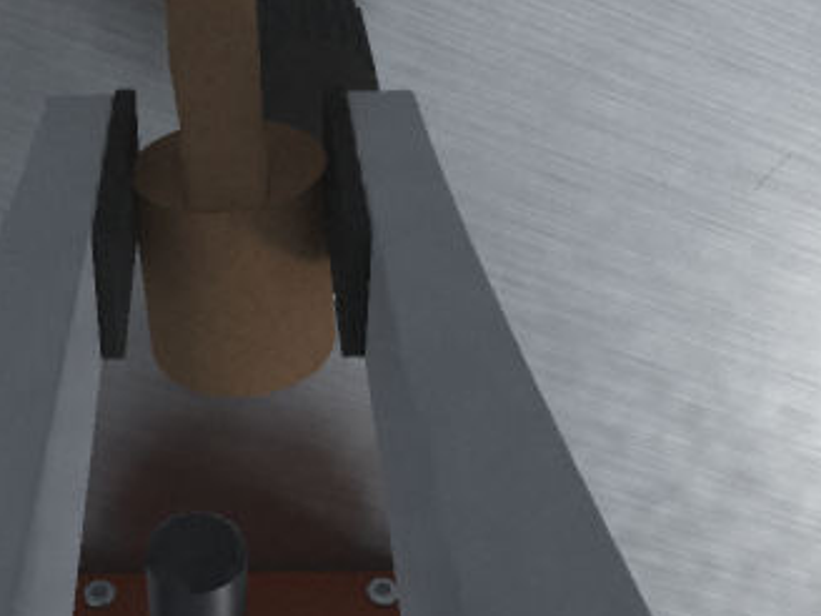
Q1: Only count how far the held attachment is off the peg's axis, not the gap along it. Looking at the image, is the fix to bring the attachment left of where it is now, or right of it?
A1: The fix is to bring it left.
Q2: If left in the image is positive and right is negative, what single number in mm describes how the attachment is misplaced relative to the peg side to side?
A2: -5.7 mm
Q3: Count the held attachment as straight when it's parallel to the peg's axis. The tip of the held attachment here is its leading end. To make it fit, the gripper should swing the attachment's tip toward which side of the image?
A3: Left
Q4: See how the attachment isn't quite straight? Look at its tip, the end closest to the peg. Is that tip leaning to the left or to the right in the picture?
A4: Right
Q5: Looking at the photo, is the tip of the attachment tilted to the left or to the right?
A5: To the right.
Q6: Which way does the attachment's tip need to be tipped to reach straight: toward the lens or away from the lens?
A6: Away from the lens, by 3°.
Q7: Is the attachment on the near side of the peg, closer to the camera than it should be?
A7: No
